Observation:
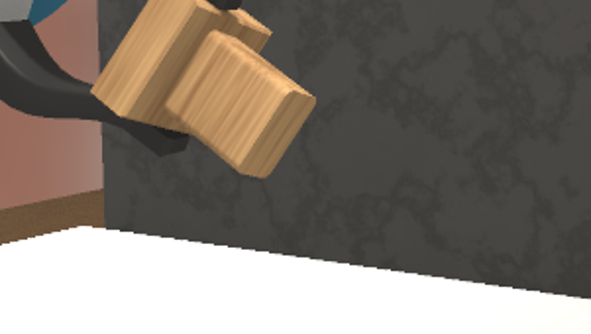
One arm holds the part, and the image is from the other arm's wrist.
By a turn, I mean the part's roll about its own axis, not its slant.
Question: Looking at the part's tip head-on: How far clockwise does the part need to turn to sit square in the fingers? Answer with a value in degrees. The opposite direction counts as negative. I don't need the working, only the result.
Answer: -19
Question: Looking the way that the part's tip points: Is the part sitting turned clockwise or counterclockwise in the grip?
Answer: counterclockwise
